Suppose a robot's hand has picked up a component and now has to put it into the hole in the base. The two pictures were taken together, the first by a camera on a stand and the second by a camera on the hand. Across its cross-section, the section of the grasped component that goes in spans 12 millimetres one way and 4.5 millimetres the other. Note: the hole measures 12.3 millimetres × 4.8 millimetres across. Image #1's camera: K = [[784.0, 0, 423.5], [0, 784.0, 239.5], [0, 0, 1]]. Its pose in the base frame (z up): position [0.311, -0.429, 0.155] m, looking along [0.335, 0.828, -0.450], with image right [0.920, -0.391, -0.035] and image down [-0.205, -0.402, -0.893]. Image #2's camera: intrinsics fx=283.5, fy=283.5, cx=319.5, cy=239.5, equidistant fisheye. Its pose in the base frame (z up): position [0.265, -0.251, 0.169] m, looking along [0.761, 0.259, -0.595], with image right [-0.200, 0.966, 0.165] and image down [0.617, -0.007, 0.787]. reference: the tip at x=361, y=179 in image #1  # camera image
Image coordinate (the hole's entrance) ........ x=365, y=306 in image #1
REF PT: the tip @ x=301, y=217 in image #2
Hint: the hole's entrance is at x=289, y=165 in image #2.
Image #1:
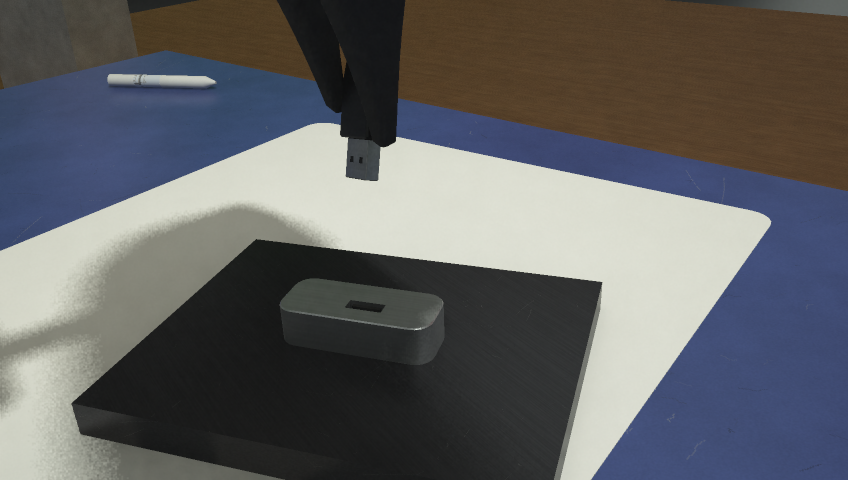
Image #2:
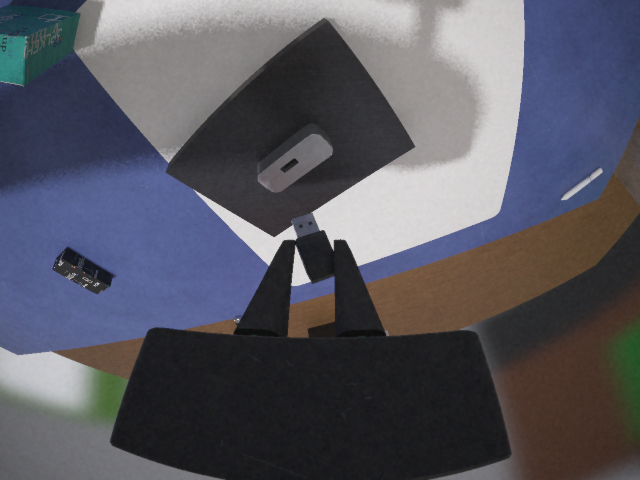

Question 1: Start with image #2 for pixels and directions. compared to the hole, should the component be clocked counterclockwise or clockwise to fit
counterclockwise

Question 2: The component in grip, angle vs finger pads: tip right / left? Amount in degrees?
left, 21°

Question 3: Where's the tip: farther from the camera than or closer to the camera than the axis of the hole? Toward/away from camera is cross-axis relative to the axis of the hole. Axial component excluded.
farther

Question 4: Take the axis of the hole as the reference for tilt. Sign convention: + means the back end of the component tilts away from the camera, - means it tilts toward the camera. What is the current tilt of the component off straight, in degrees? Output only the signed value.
+17

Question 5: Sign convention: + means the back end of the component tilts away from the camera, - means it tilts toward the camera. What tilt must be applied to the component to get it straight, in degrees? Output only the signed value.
-17
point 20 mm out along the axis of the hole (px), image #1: x=360, y=250
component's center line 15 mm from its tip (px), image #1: x=364, y=128
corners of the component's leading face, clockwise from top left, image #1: x=345, y=177, x=357, y=177, x=378, y=181, x=365, y=180
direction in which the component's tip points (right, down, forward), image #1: [-0.08, 0.99, 0.13]
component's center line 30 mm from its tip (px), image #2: x=322, y=267
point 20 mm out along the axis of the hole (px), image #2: x=292, y=186
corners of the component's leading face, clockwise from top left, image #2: x=291, y=218, x=312, y=212, x=312, y=216, x=291, y=222
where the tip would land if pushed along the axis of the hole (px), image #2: x=294, y=169
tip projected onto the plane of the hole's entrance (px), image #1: x=370, y=299

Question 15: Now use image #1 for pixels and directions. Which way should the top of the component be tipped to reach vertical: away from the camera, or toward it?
toward

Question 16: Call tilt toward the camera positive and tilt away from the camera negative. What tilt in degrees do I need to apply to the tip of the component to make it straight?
-19°
